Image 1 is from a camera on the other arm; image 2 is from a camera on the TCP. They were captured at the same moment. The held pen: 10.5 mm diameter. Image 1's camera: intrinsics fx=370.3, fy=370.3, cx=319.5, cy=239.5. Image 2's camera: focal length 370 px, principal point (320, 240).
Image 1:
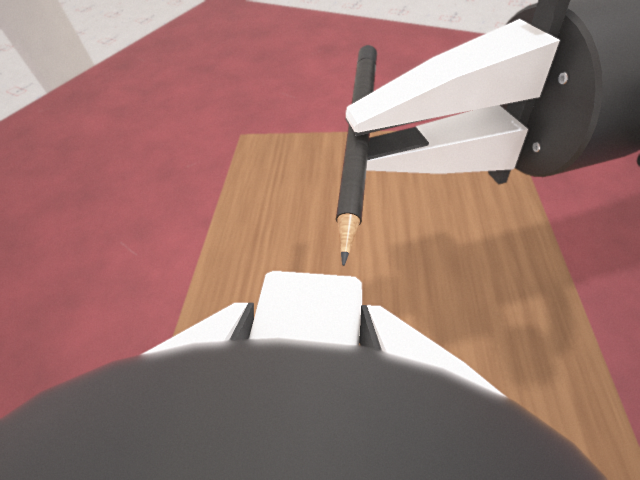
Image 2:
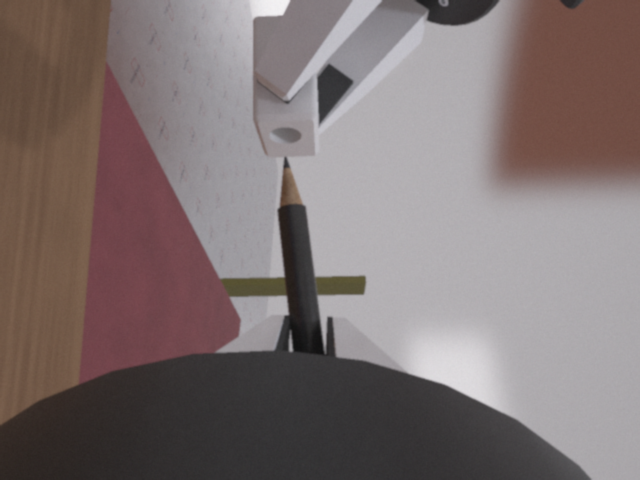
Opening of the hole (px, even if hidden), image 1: (327, 291)
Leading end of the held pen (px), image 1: (343, 265)
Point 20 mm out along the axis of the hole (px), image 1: (334, 245)
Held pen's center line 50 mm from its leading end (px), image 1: (355, 164)
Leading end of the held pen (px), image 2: (285, 157)
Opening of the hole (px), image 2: (285, 135)
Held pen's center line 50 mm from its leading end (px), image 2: (301, 291)
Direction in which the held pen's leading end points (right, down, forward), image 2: [-0.13, -0.96, 0.23]
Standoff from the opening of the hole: 11.3 mm
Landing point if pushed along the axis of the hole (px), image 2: (284, 129)
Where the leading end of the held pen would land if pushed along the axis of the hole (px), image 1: (340, 292)
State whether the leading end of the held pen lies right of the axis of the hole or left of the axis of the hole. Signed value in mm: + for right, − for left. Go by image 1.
4.6
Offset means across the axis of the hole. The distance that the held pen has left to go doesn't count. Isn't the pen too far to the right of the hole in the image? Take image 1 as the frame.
Yes
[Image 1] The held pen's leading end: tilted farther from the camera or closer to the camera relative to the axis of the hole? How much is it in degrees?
Farther, 5 degrees
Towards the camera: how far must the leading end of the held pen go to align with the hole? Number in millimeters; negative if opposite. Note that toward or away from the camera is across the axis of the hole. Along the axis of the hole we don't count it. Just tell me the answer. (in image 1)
-0.9
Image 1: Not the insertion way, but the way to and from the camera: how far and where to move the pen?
0.9 mm farther from the camera
